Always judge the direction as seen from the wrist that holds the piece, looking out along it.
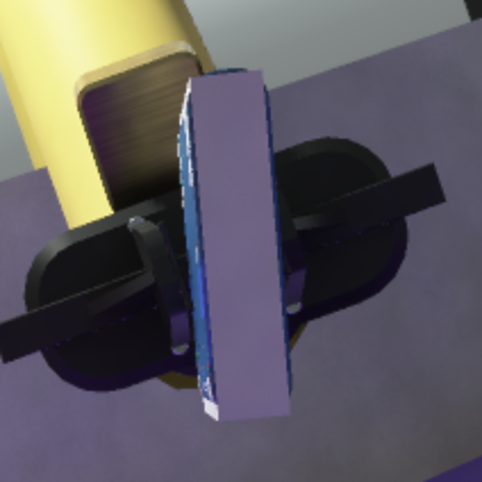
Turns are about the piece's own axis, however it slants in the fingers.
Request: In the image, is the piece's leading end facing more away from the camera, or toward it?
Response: toward
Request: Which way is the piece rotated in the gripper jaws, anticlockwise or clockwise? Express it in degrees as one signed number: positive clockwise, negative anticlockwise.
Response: -14
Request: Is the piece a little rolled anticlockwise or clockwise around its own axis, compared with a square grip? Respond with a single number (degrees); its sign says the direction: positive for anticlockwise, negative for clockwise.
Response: +14
